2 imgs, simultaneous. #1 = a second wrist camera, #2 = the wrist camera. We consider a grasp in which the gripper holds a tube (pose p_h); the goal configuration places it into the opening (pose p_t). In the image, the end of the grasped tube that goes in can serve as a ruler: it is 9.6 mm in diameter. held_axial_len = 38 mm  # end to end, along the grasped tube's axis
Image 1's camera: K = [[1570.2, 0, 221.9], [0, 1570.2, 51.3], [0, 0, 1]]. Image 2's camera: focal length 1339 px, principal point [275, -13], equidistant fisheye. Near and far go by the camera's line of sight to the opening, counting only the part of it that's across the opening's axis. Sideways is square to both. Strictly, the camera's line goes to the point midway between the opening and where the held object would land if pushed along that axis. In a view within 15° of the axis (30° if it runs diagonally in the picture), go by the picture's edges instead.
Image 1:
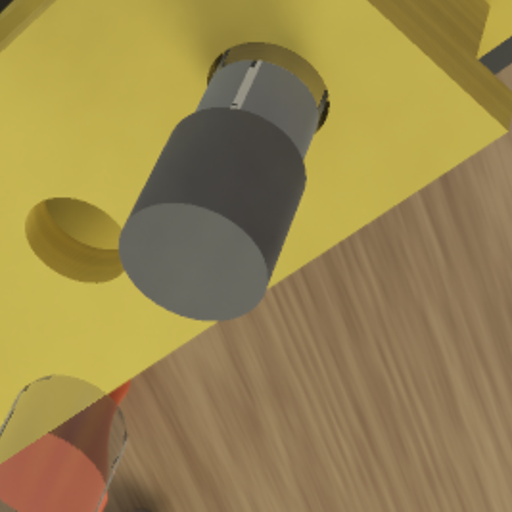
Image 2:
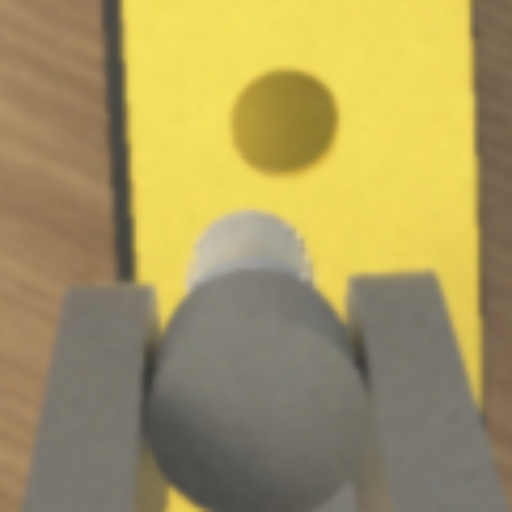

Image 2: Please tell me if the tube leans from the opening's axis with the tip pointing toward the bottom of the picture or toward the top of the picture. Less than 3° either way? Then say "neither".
neither
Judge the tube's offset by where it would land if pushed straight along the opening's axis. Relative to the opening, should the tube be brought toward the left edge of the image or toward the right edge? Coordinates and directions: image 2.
It should be brought toward the right edge.
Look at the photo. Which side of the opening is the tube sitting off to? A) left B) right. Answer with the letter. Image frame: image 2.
A
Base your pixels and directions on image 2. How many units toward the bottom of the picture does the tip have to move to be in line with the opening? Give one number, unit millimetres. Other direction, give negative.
-8.9
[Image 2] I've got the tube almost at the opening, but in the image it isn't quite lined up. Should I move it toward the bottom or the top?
top
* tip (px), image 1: [75, 413]
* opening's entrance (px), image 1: [77, 241]
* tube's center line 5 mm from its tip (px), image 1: [52, 461]
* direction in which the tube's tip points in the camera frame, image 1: [0.28, -0.56, 0.78]
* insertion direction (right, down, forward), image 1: [0.28, -0.56, 0.78]
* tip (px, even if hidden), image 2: [250, 266]
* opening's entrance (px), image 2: [286, 124]
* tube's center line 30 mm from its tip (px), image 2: [255, 379]
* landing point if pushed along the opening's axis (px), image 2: [247, 216]
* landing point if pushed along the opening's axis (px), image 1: [164, 227]
